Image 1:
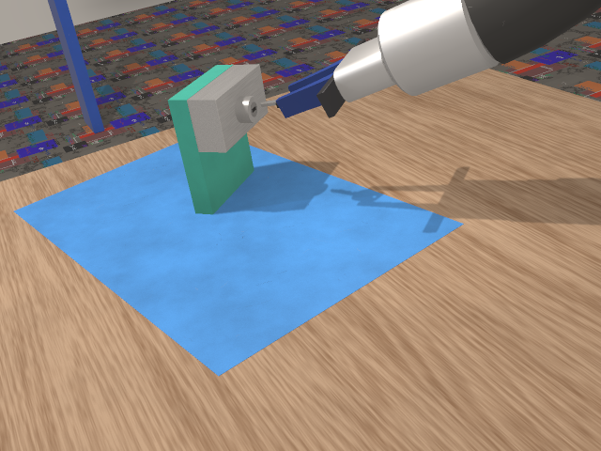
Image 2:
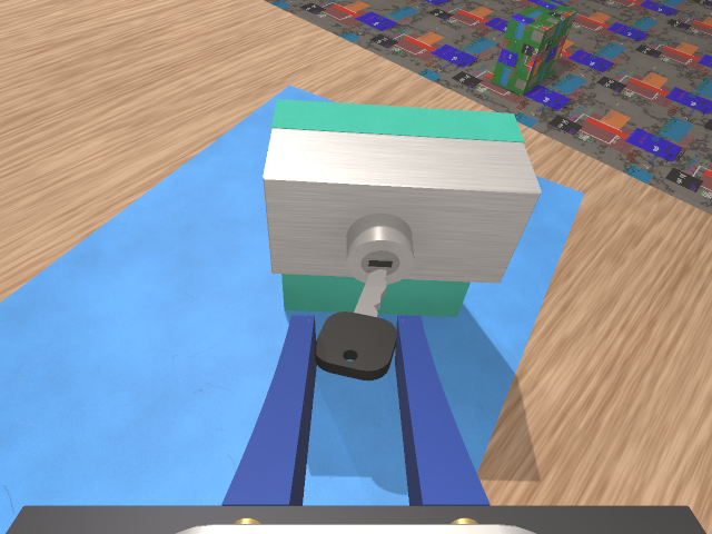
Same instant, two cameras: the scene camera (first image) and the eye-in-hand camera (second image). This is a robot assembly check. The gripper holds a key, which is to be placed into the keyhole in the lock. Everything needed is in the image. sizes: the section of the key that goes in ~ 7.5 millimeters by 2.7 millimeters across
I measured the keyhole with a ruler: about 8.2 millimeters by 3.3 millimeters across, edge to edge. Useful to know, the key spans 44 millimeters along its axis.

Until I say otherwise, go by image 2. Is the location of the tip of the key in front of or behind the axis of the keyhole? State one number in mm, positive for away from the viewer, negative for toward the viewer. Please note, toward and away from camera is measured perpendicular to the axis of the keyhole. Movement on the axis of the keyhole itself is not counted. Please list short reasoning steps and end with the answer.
Image 2: tip at (383, 272), keyhole at (380, 263)
Image 1: tip at (261, 104), keyhole at (254, 109)
Let g be the gap along the axis, d the offset away from image 2's camera, and s the offset to the right in image 2
s ≈ 0.8 mm
In image 2 it looks 3.1 mm out along the axis: 0.75 g + 0.66 d = 3.1
In image 1 it looks -4.5 mm across the axis (down is positive): 0.87 d - 0.49 s = -4.5
Solving: g = 8.3 mm, d = -4.7 mm
Answer: -4.7

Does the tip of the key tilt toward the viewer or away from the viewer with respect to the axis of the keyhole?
Away

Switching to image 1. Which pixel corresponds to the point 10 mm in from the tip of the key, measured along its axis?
(269, 103)

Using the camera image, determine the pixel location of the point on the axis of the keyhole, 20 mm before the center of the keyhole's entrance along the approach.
(274, 109)

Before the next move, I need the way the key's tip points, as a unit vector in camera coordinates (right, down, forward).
[-0.73, -0.01, 0.69]

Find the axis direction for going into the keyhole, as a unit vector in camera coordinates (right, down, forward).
[-0.92, -0.06, 0.40]

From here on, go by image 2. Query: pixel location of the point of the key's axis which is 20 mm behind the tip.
(368, 311)

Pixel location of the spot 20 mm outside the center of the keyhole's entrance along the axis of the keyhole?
(382, 310)

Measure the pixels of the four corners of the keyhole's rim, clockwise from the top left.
(369, 260), (392, 261), (391, 267), (368, 266)

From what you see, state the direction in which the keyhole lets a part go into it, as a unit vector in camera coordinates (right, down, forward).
[0.00, -0.76, 0.65]

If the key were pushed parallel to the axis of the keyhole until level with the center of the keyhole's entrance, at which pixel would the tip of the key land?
(382, 254)

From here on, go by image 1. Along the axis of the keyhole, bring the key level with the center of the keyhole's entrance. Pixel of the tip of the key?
(253, 104)

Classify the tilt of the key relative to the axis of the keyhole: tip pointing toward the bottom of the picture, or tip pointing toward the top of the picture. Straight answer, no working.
Down

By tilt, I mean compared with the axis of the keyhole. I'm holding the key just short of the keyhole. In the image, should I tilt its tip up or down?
Up

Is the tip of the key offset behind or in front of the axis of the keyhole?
In front

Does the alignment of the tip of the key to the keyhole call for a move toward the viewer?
No
